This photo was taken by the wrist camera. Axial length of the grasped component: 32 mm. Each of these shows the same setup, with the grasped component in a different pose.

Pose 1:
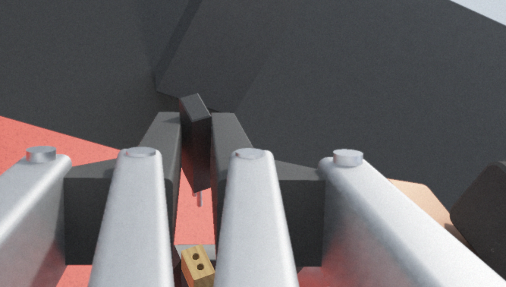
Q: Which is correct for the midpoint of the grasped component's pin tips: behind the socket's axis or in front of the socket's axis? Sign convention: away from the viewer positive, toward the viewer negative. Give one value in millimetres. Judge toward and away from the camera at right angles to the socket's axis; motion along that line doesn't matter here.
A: 2
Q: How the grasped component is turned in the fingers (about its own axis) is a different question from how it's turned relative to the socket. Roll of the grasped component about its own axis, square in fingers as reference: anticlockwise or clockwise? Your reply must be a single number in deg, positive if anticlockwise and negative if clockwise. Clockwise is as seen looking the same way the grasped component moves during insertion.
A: 22
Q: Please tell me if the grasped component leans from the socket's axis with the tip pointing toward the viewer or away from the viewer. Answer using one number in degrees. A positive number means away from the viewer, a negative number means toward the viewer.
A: -1
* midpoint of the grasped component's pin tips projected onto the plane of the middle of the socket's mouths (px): (196, 254)
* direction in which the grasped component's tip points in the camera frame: [-0.01, 0.73, 0.69]

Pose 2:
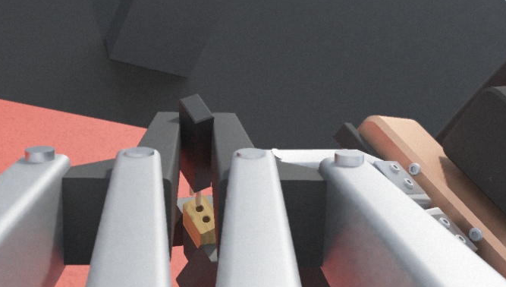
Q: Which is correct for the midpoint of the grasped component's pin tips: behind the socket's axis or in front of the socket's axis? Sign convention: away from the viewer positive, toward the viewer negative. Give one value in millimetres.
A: 4
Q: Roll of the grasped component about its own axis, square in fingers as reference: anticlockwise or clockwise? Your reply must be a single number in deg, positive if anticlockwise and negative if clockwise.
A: 27
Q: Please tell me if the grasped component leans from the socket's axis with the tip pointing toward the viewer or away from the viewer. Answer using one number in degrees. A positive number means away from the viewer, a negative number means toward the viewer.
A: -3
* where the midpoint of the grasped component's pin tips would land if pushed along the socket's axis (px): (195, 200)
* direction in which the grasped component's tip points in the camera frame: [-0.03, 0.71, 0.70]
